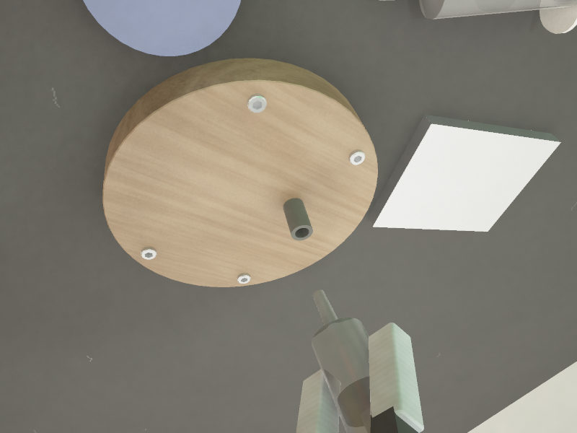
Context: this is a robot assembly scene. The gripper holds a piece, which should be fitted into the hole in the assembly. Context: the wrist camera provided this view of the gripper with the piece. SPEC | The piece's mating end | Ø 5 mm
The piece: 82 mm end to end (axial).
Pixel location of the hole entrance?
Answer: (302, 232)
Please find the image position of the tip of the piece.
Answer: (318, 293)
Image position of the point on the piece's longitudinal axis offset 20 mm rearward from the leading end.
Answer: (340, 343)
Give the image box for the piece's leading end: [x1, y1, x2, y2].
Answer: [312, 289, 323, 297]
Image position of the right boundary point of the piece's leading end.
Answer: (323, 291)
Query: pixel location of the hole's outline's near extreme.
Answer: (300, 228)
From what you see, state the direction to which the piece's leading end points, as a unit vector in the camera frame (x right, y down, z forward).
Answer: [-0.29, -0.62, 0.73]
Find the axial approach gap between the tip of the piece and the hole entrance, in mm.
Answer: 28.9 mm
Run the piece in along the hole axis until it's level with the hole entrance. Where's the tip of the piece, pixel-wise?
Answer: (298, 231)
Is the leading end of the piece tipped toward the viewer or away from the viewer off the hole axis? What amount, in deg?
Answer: away, 4°
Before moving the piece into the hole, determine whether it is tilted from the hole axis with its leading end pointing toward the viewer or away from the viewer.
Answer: away
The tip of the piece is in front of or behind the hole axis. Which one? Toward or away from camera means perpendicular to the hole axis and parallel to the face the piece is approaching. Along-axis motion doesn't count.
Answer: in front
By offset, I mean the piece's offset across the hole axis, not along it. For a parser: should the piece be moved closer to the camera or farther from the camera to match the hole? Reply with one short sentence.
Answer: It should be moved farther from the camera.
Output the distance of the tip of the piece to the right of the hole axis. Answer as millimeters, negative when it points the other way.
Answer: -1.2
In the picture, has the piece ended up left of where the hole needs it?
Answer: Yes
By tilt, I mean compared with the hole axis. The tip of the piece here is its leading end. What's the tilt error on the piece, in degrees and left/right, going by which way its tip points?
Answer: 6° left
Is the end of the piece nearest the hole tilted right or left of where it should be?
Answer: left
